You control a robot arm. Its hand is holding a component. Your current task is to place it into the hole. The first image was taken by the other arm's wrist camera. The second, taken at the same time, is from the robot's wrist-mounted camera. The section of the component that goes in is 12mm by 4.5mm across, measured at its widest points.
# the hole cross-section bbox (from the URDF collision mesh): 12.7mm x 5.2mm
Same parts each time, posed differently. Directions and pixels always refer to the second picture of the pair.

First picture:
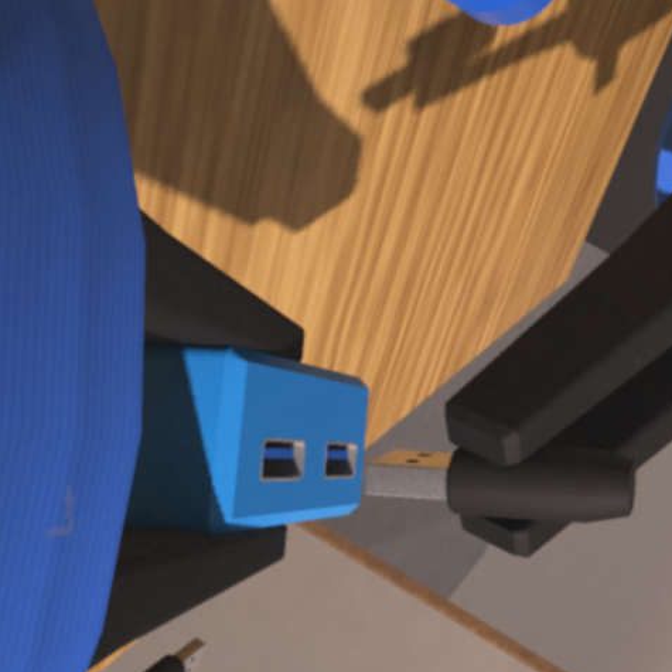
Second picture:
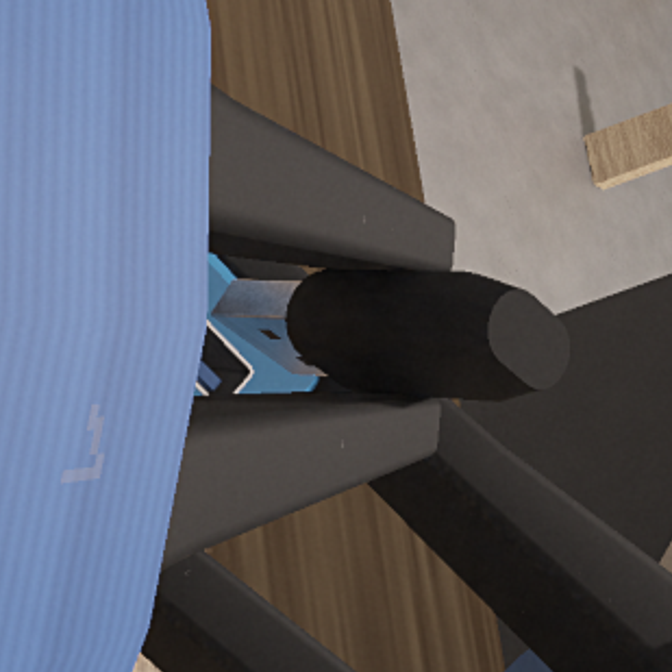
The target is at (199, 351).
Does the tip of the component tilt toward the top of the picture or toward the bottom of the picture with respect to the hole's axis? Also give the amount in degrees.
0°

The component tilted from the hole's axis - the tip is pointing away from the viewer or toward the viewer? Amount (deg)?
1° toward

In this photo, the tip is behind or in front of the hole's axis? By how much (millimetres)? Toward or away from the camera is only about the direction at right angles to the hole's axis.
2.2 mm in front

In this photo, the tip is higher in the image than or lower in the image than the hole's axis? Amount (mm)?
2.9 mm higher

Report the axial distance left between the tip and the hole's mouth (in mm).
13.1

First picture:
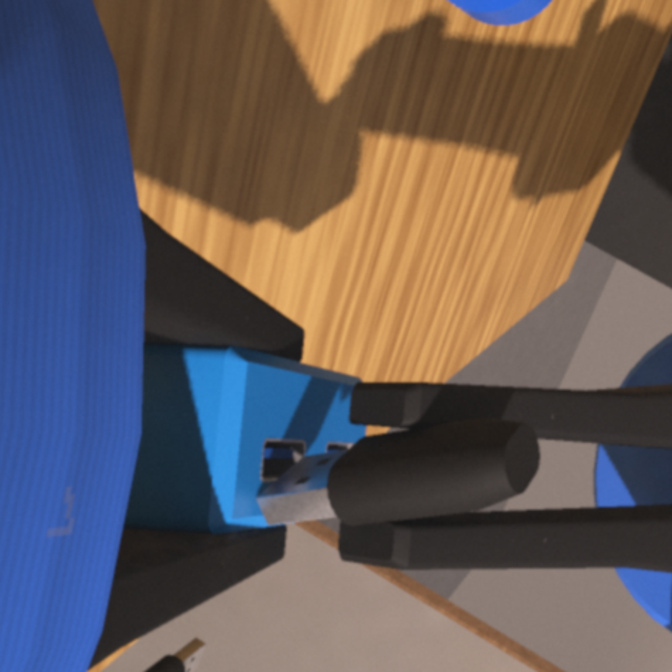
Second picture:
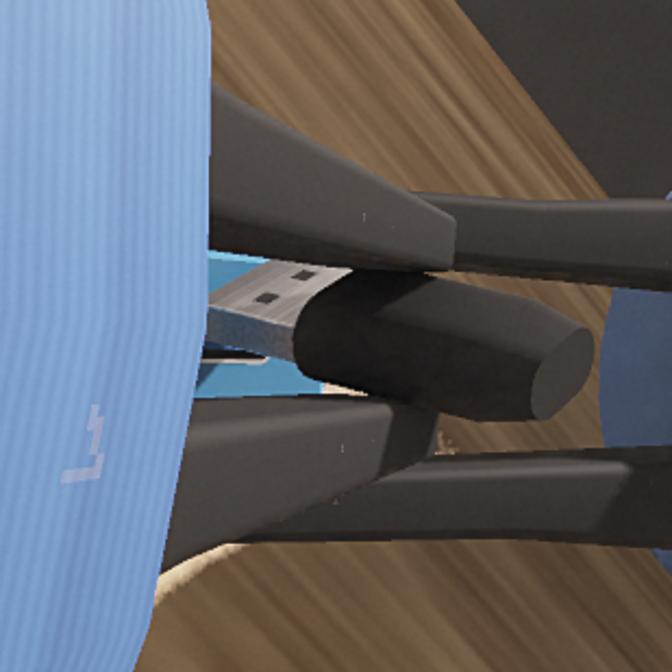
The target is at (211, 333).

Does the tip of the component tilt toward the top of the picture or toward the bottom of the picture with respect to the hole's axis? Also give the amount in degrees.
10° up

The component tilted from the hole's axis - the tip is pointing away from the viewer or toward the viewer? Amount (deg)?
15° toward

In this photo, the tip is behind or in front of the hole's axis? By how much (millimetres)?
1.8 mm behind

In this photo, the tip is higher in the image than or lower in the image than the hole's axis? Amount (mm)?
4.1 mm higher

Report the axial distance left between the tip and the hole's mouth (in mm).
1.5

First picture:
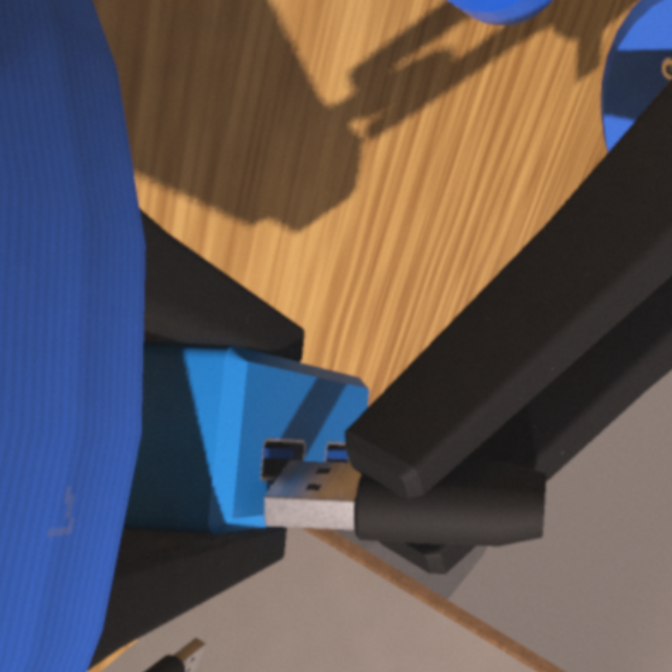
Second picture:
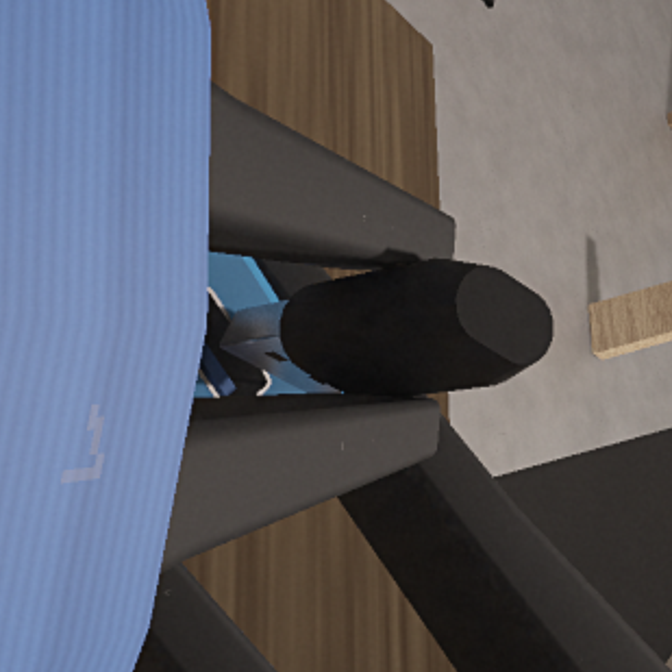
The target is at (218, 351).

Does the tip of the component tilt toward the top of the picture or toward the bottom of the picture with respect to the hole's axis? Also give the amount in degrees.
7° down

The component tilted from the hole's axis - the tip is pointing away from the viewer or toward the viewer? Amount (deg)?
6° away

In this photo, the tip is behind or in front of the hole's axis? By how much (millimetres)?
5.7 mm behind

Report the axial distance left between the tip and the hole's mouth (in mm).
1.2

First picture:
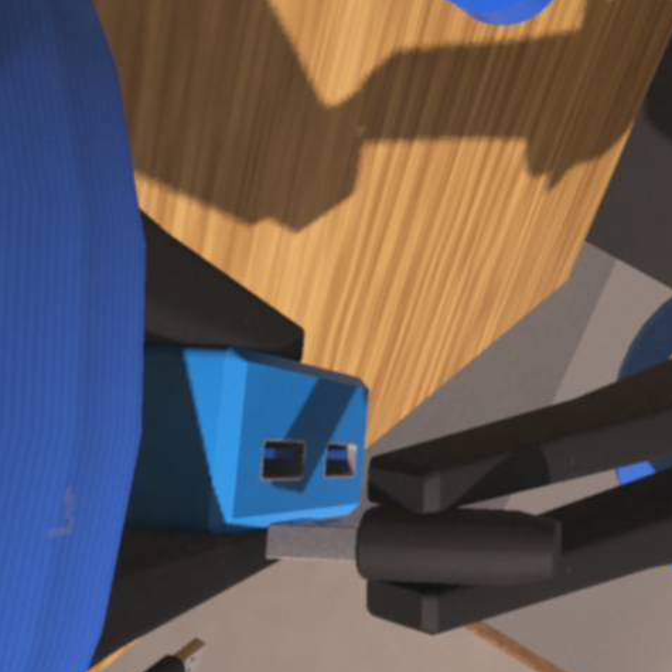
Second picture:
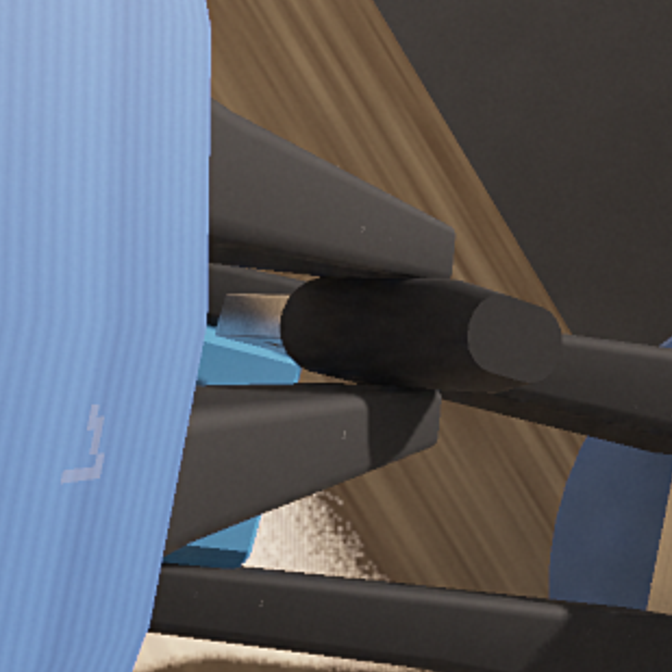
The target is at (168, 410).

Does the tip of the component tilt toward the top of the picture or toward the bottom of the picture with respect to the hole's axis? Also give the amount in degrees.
0°

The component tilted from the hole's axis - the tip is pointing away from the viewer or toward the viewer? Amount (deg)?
3° away

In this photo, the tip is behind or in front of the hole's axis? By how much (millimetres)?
7.5 mm behind

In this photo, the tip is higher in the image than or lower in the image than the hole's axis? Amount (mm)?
9.2 mm higher

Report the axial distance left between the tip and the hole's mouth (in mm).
3.8
